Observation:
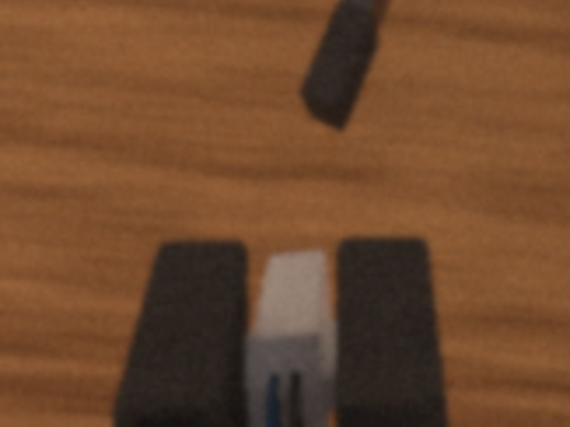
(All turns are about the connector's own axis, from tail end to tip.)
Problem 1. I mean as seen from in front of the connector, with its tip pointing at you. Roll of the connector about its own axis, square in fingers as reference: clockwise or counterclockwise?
clockwise
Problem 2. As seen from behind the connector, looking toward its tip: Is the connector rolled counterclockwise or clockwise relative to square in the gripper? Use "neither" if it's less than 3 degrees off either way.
counterclockwise
